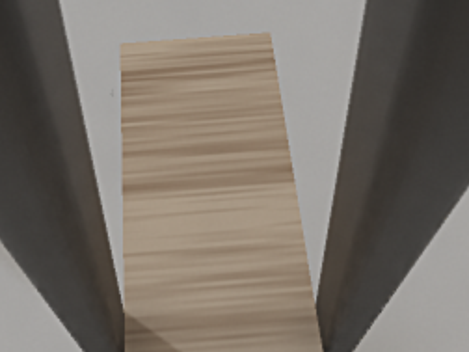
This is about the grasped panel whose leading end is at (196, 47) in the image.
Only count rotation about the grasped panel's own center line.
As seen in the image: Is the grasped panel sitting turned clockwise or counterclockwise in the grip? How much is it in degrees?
2° counterclockwise
